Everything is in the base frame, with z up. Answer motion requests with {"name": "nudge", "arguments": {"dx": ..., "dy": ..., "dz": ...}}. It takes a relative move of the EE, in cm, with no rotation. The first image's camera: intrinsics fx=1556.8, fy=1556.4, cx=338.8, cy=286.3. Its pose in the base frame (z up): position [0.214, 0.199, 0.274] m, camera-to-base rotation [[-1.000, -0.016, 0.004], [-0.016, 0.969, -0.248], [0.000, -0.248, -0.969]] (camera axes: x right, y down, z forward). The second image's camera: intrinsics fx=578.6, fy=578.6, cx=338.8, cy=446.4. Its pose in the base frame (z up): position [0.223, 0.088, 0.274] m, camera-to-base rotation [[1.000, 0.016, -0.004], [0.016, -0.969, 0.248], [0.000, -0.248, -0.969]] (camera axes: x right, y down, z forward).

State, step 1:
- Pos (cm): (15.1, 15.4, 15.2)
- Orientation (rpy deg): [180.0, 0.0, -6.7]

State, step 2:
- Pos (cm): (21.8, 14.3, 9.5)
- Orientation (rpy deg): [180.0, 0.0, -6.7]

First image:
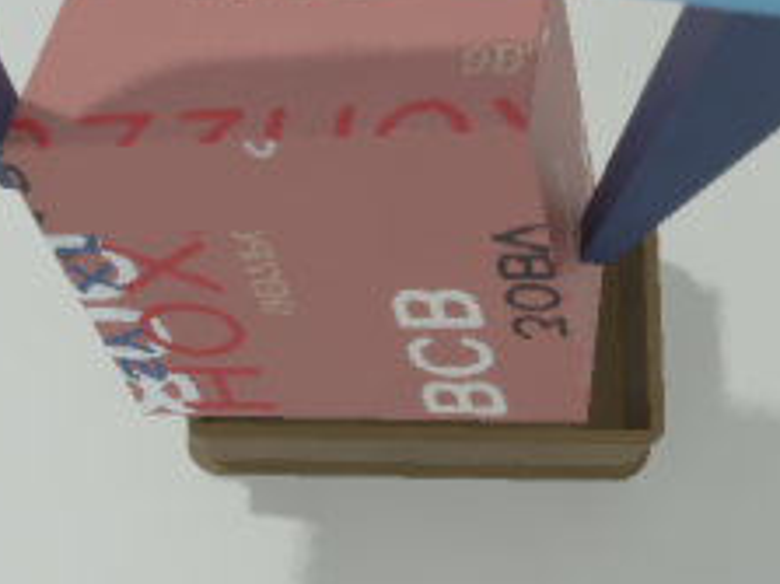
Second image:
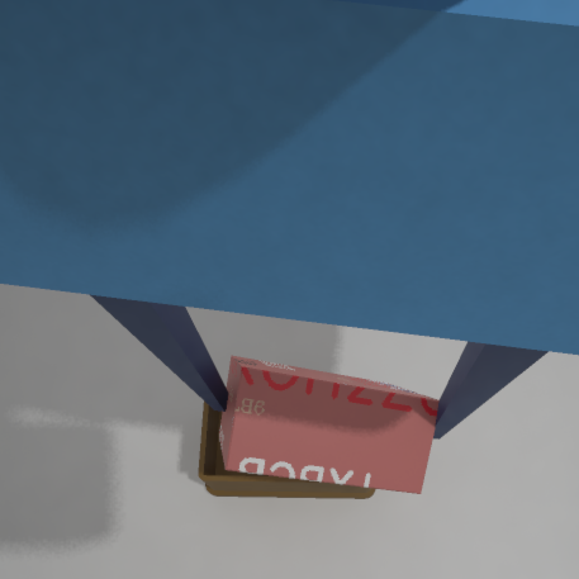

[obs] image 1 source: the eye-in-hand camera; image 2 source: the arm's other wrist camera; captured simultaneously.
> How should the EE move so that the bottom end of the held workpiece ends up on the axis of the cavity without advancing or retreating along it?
{"name": "nudge", "arguments": {"dx": -0.7, "dy": -0.6, "dz": 0.0}}
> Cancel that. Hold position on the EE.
{"name": "nudge", "arguments": {"dx": 0.0, "dy": 0.0, "dz": 0.0}}
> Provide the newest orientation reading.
[180.0, 0.0, -6.7]
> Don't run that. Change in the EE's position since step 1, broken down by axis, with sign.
(6.7, -1.1, -5.7)
